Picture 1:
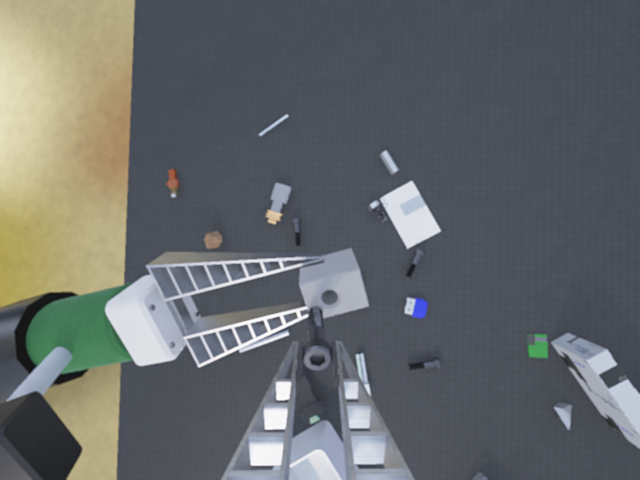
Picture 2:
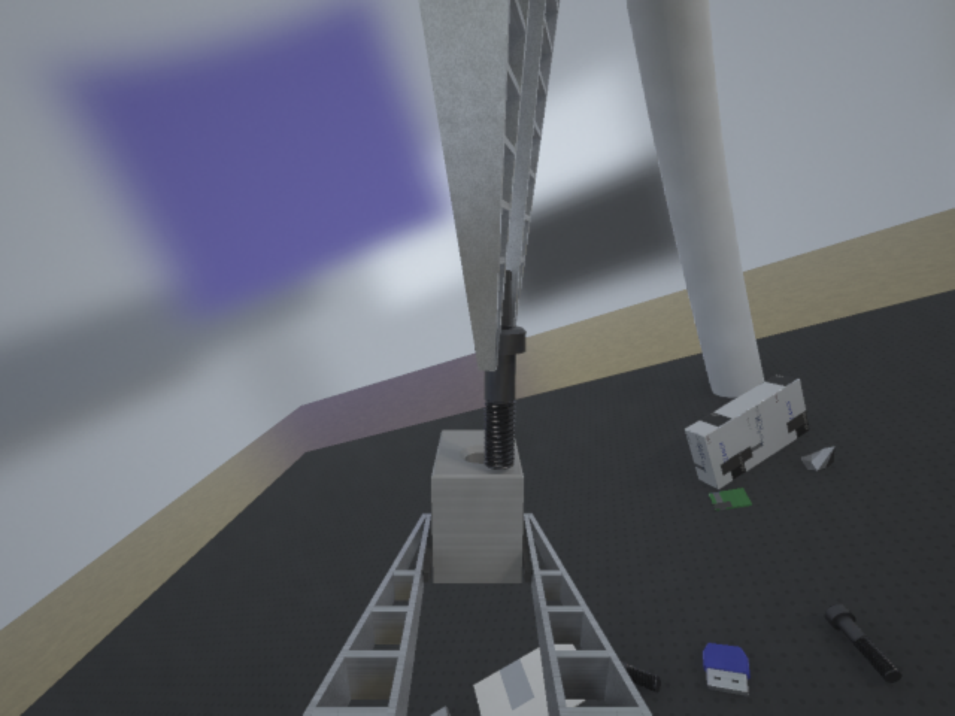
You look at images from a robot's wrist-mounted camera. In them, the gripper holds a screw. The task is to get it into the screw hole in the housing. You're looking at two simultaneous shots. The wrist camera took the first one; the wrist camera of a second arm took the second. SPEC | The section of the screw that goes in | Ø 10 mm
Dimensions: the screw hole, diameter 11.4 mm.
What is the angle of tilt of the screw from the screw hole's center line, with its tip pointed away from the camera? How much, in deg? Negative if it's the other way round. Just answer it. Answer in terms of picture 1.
0
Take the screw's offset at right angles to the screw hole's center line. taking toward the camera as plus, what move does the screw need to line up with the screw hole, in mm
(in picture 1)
+7.8 mm
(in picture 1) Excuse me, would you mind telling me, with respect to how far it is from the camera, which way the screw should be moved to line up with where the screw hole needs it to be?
Nearer the camera
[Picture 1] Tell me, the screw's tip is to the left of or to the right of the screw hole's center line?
Left
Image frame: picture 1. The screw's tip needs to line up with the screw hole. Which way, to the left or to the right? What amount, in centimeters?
1.01 cm right
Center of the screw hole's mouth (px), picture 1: (329, 299)
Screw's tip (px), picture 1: (315, 312)
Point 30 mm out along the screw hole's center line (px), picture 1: (333, 326)
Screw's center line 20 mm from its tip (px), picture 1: (316, 331)
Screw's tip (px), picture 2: (499, 463)
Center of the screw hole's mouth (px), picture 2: (480, 453)
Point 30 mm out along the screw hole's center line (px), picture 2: (481, 369)
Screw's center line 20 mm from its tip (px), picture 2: (499, 403)
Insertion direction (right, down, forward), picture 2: [0.00, 0.98, 0.20]
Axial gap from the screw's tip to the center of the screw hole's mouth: 0.17 cm
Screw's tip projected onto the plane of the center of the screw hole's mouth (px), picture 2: (499, 468)
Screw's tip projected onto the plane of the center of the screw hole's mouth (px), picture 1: (315, 310)
